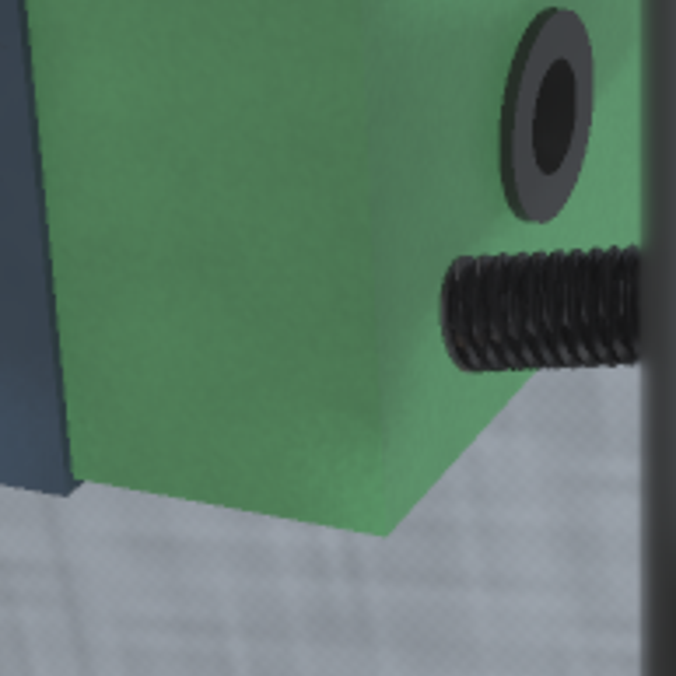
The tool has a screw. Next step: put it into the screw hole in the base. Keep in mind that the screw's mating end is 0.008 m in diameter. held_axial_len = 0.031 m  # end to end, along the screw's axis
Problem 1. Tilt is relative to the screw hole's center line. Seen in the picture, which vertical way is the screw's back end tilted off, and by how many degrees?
Up, 11.1°
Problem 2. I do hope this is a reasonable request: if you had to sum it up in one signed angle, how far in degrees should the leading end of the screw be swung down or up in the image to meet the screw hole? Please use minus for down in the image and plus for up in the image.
+11.1°
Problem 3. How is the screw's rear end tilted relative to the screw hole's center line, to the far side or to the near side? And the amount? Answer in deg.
near side, 1.6°
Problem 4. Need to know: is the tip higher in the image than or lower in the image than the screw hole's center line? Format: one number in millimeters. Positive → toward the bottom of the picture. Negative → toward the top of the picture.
14.6
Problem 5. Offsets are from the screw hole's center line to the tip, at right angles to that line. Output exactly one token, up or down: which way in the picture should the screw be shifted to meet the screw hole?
up
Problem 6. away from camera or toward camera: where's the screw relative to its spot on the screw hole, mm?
toward camera, 28.9 mm
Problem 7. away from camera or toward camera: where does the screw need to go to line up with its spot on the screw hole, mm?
away from camera, 28.9 mm
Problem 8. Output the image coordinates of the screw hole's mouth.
(555, 116)
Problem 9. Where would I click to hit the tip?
(462, 314)
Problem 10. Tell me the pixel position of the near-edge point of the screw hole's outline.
(534, 111)
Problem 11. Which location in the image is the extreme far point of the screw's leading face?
(485, 315)
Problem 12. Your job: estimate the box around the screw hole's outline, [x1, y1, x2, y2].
[532, 58, 576, 175]
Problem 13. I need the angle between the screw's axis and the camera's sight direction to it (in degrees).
66.4°
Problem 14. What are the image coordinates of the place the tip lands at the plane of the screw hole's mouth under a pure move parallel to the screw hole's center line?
(370, 299)
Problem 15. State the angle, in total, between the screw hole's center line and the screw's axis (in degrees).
11.2°
